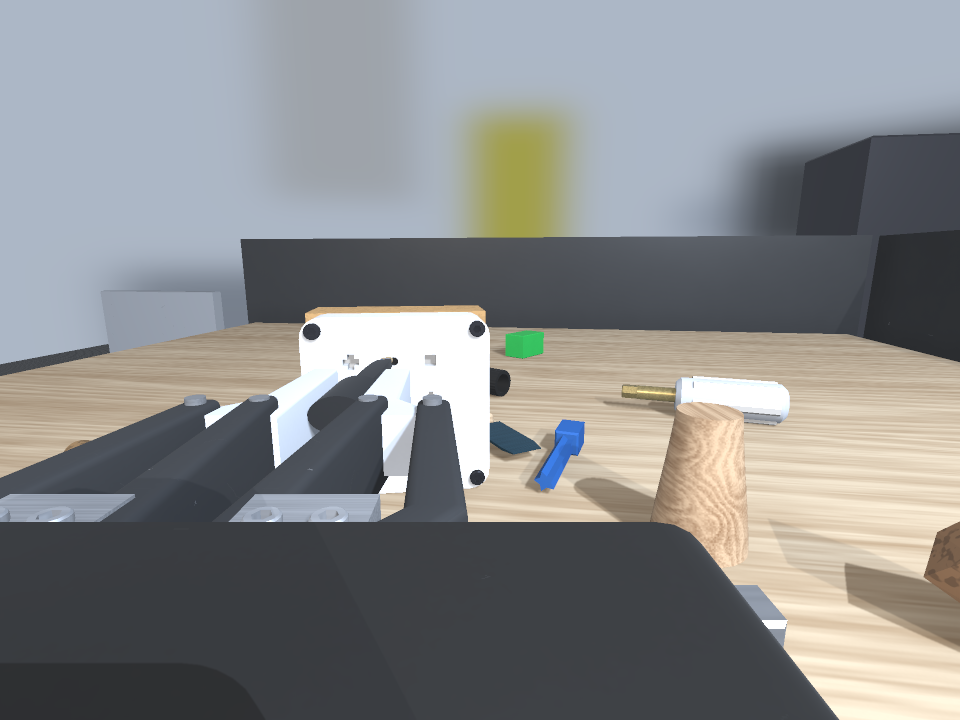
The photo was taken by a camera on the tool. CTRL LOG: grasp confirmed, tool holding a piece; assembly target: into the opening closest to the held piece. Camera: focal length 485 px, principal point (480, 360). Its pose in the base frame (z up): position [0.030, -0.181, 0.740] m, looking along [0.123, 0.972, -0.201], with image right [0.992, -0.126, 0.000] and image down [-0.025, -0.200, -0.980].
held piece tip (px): (386, 360)
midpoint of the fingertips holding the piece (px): (362, 391)
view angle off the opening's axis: 12 degrees
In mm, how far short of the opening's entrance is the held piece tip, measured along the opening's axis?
Hard to tell from nearly end-on: probably 0 to 11 mm. A side view would help.
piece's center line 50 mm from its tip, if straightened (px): (377, 392)
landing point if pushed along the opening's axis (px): (386, 360)
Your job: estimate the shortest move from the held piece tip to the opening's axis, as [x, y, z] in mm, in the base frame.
[1.6, 0.0, -0.6]
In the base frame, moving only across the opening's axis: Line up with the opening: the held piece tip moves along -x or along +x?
+x
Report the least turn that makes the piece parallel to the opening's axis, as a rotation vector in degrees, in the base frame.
[0, 0, 7]
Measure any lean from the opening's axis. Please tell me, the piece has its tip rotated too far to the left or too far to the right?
Too far to the right.
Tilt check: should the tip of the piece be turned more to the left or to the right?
left
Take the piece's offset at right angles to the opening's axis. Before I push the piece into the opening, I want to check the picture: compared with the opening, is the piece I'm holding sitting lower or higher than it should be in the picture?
higher
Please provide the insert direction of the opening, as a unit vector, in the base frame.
[0.00, 1.00, 0.00]
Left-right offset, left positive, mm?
1.6 mm
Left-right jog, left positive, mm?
-1.6 mm
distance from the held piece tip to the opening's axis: 1.8 mm
